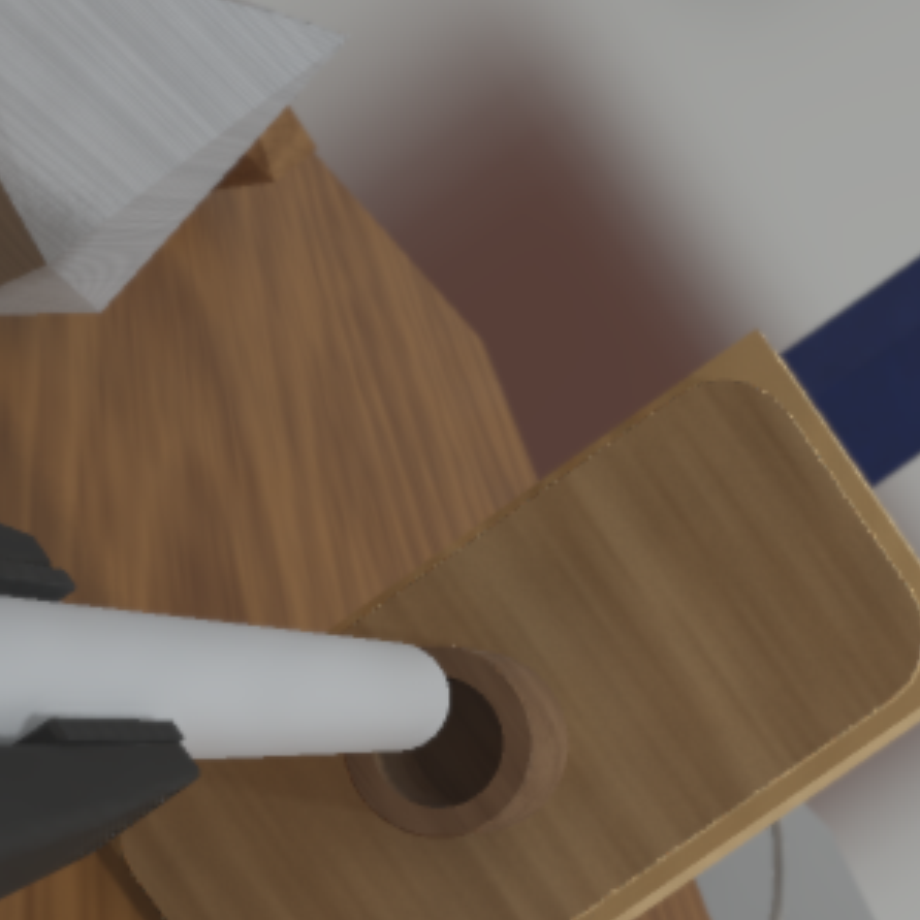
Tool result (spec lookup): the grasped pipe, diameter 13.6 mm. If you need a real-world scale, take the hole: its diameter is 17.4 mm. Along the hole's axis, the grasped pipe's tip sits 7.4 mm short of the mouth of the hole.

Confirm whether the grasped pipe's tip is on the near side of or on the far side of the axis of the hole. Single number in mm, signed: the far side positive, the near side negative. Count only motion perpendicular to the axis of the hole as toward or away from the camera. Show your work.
Tip at (395, 696), hole at (437, 742)
Gap along the axis ≈ 7.4 mm
Pushed straight in, it lands at (419, 698)
Its miss has a component of 18.0 px to the far side
Scale that way ≈ 7.64 px/mm
Offset = 18.0 / 7.64 = 2.4 mm
Answer: +2.4
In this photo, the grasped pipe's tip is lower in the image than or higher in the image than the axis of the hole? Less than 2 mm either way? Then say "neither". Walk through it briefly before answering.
Tip at (395, 696), hole at (437, 742)
Gap along the axis ≈ 7.4 mm
Pushed straight in, it lands at (419, 698)
Its miss has a component of 43.5 px toward the top of the picture
Scale that way ≈ 7.67 px/mm
Offset = 43.5 / 7.67 = 5.7 mm
Answer: higher
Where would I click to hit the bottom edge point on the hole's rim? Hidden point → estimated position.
(437, 808)
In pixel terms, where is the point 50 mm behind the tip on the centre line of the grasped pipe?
(177, 688)
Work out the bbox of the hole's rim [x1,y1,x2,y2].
[371, 675, 503, 808]
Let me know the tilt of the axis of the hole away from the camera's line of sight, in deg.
21°
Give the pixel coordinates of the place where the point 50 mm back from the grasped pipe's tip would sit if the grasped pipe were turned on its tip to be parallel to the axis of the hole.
(177, 684)
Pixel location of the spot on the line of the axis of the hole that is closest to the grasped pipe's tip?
(414, 742)
